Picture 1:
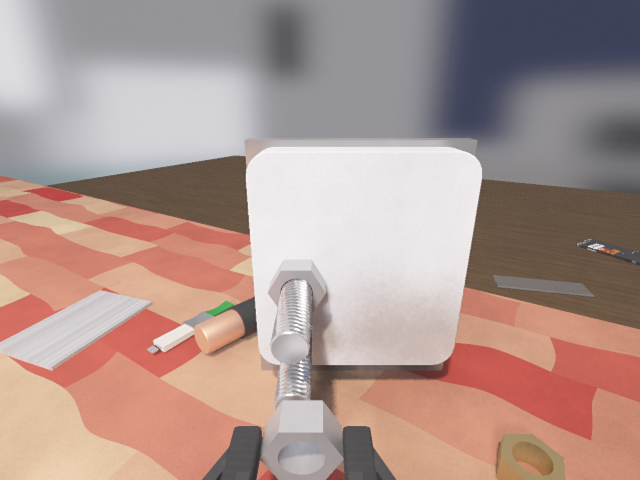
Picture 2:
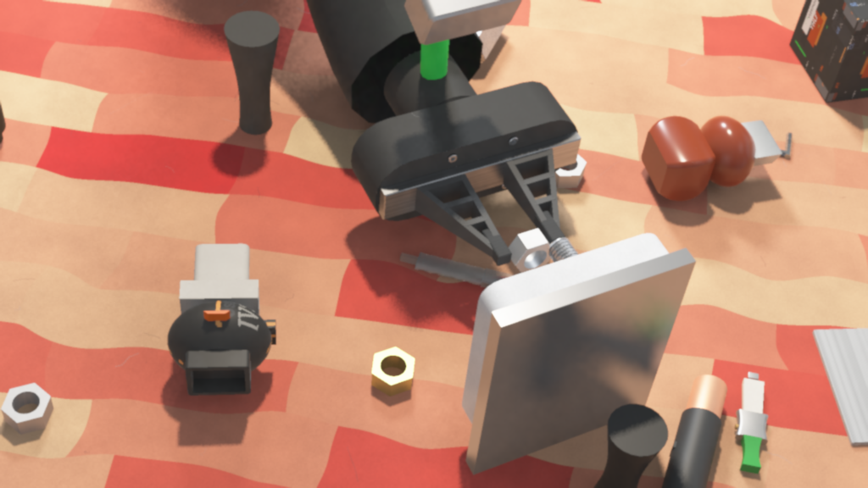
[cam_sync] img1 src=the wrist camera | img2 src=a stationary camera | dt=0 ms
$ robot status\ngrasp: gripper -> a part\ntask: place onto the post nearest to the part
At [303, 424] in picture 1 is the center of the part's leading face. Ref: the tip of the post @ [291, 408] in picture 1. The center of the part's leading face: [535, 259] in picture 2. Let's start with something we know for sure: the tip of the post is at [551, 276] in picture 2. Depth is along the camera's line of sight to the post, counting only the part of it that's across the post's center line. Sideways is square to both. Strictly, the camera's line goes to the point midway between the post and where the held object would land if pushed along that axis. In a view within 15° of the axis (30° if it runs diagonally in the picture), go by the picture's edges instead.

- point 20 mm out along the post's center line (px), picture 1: [286, 469]
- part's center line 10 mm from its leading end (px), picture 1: [301, 458]
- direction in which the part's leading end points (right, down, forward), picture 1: [0.00, -0.39, 0.92]
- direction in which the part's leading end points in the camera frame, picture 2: [0.42, 0.69, -0.58]
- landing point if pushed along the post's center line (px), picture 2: [544, 273]
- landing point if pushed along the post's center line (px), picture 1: [304, 398]

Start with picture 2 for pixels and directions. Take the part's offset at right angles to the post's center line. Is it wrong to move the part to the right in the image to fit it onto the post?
No

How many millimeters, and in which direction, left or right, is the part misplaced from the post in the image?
1.8 mm, left

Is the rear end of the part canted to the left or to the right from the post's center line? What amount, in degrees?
left, 1°

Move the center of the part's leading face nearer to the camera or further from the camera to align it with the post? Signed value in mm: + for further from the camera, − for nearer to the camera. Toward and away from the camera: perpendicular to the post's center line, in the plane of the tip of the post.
5.5

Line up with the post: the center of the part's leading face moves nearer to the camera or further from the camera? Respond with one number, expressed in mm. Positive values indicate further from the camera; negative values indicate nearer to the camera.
5.5

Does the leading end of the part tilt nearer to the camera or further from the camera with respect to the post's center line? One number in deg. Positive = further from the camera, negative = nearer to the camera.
-2
